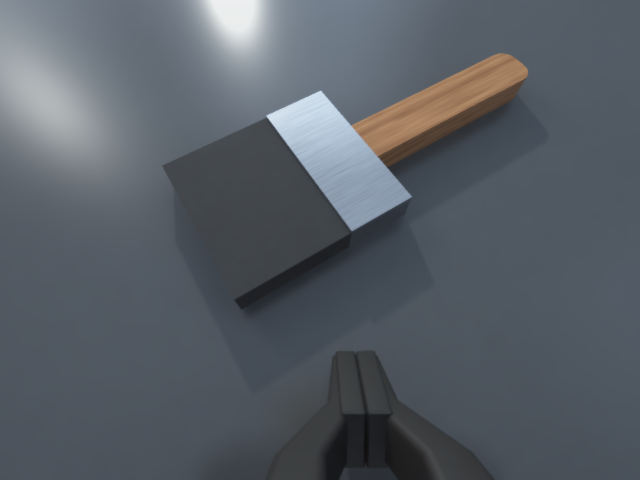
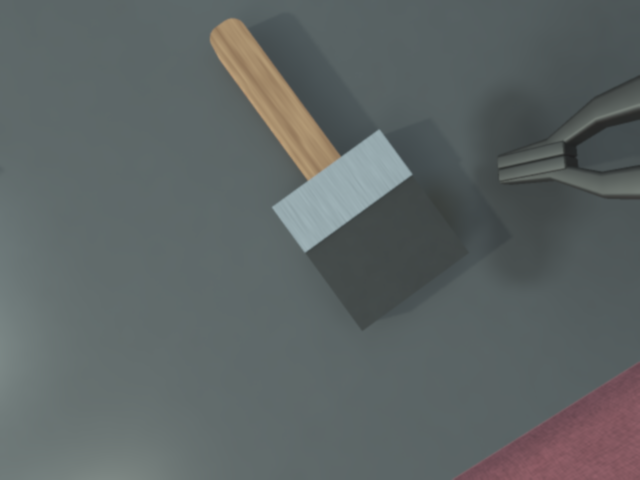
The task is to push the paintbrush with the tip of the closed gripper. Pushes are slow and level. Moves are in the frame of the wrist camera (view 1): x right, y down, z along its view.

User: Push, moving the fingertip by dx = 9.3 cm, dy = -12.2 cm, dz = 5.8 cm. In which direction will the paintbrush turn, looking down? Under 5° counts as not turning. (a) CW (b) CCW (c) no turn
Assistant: c
